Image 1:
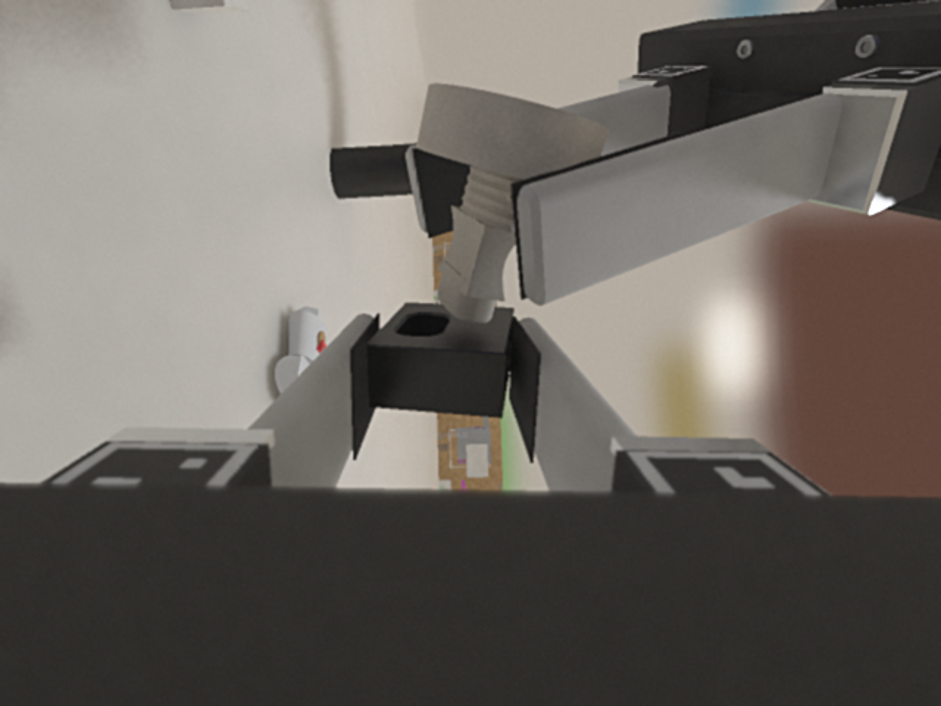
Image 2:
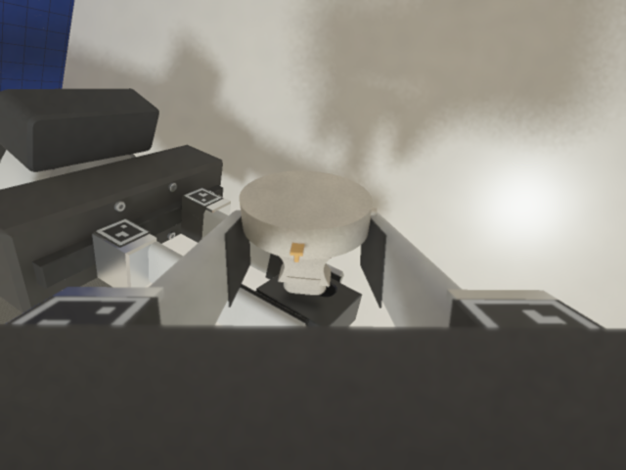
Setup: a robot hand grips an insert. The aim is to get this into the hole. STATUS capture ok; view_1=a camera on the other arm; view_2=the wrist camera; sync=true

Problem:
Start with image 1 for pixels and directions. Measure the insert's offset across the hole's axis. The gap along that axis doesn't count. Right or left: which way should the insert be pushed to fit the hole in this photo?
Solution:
It should be pushed to the left.
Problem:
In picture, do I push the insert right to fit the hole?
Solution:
No
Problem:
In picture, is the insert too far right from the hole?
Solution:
Yes
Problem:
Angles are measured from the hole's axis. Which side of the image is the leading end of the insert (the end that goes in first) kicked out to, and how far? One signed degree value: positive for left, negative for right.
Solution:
13°
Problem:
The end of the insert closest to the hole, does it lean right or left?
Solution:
It leans left.
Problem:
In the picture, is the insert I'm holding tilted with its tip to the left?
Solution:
Yes
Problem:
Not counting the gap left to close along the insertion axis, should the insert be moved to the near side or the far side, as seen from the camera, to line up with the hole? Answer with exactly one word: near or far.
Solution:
far
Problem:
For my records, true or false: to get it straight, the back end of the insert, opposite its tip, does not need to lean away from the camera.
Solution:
False
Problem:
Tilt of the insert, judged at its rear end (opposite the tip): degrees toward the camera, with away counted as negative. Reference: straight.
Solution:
2°
